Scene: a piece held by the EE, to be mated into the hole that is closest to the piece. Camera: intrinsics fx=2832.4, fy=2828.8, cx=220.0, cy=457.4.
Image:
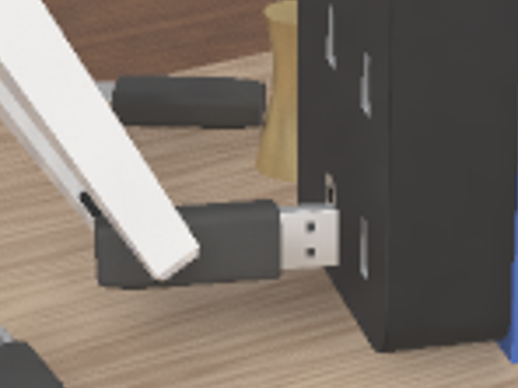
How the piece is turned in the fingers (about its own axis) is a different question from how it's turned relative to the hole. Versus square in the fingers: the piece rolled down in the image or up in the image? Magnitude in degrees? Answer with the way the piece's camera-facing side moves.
Can't tell exactly from this view: probably between 11.0 degrees down and 39.0 degrees down. I'd look again from closer, or from another side.
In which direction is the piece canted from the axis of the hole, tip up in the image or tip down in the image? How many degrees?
Down, 1.6 degrees
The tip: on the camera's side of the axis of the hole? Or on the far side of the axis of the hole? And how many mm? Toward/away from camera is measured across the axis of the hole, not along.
Can't tell exactly from this view: probably between 11.0 mm to the camera's side and 1.0 mm to the far side. I'd look again from closer, or from another side.
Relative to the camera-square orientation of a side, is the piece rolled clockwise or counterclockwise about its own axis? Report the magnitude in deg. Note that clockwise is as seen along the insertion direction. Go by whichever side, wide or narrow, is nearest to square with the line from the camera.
Unclear from this view: probably between 35.0 degrees clockwise and 7.0 degrees clockwise. A closer look or another angle would help.
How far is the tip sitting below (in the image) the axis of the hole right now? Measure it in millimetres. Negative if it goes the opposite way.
-3.3
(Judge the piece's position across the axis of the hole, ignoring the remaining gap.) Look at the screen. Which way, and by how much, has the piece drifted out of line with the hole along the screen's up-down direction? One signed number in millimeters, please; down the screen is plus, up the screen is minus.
-3.3 mm
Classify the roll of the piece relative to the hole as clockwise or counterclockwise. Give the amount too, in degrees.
Hard to tell from this view: somewhere between 7.0 degrees clockwise and 21.0 degrees counterclockwise. A closer look or another angle would help.
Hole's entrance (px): [364, 247]
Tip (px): [336, 234]
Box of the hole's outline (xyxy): [360, 214, 367, 280]
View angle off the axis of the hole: 76.1 degrees
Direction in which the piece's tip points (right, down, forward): [0.99, -0.09, 0.14]
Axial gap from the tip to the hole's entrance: 7.0 mm
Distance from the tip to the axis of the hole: 6.7 mm
